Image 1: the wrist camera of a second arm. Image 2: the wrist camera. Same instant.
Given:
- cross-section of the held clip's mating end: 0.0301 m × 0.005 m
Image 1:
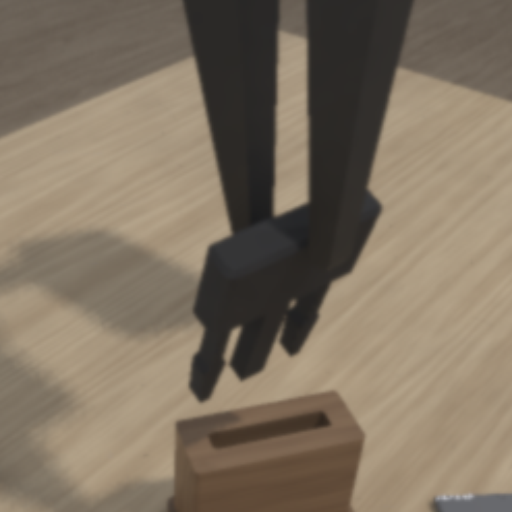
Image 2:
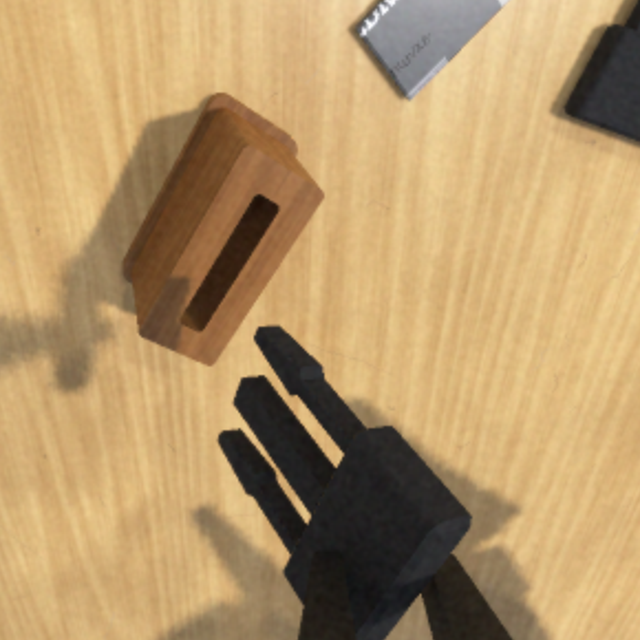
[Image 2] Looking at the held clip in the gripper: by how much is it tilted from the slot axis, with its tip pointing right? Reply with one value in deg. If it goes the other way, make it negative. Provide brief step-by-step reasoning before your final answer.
Tip at [247, 387]
30 mm back along its center line: [335, 508]
If it were straight, that would be at [283, 499]
The difference has a component of 46.8 px right
At about 6.56 px/mm, that's 46.8 / 6.56 = 7.1 mm
Its rear end leans asin(7.1 / 30) = 14° that way, so its tip points left
Answer: -14
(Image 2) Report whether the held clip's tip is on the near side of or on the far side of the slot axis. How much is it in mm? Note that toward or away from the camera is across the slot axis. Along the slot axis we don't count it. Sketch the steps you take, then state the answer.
Image 2: tip at [247, 387], slot at [227, 267]
Image 1: tip at [245, 368], slot at [270, 429]
Let g be the gap along the axis, d the offset away from image 2's camera, and s the offset to the right in image 2
s ≈ -4.1 mm
In image 2 it looks 21.0 mm out along the axis: 0.44 g + 0.9 d + 0.03 s = 21.0
In image 1 it looks 12.5 mm out along the axis: 0.73 g - 0.66 d - 0.18 s = 12.5
Solving: g = 25.9 mm, d = 10.8 mm
Answer: far side, 10.8 mm
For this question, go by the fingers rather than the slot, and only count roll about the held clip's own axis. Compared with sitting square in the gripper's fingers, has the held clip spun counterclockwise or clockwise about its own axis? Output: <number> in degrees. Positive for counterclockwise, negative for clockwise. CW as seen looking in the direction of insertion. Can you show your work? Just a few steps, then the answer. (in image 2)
Across its tip, its midline runs from [235, 388] to [258, 386]
Square in the fingers, that would run from [234, 391] to [259, 382]
So it's rolled about 19° clockwise
Answer: -19
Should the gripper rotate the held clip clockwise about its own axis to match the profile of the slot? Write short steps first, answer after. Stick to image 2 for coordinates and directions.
Across its tip, its midline runs from [235, 388] to [258, 386]
Matched to the slot, that would run from [237, 385] to [256, 389]
So it's rolled about 18° counterclockwise
Answer: yes
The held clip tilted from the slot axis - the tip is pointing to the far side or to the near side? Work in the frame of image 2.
near side
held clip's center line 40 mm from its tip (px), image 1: [288, 253]
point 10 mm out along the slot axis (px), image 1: [273, 399]
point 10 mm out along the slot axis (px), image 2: [235, 289]
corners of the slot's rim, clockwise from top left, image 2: [256, 192], [281, 206], [201, 333], [177, 322]
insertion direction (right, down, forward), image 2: [-0.18, -0.62, 0.77]
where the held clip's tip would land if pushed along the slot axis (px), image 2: [224, 318]
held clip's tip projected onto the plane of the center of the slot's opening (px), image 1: [238, 453]
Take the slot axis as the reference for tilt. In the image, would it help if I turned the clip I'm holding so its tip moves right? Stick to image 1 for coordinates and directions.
Yes
